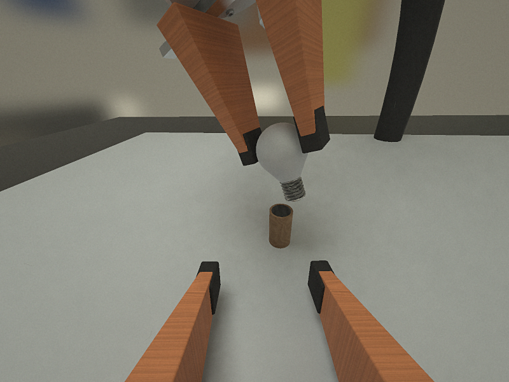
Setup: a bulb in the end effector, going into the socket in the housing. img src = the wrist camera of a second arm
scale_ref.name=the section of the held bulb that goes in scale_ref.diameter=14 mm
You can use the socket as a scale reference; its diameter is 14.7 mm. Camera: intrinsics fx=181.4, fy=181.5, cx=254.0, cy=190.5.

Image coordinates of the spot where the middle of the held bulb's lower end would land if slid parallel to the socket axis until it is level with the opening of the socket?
(293, 219)

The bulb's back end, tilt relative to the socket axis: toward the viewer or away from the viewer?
Away

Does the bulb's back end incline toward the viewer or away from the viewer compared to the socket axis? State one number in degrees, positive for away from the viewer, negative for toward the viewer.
+8

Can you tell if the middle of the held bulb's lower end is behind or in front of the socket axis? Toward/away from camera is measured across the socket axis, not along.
In front

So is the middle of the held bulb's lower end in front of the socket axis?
Yes

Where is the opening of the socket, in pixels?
(281, 210)

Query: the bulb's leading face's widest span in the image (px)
21 px

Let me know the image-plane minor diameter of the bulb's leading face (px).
9 px

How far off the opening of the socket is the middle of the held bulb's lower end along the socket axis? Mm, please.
19 mm

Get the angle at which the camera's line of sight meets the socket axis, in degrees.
52 deg

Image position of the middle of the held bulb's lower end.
(295, 197)

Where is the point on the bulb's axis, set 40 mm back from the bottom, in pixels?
(277, 136)

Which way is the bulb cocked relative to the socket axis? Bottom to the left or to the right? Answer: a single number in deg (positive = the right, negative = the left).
+20
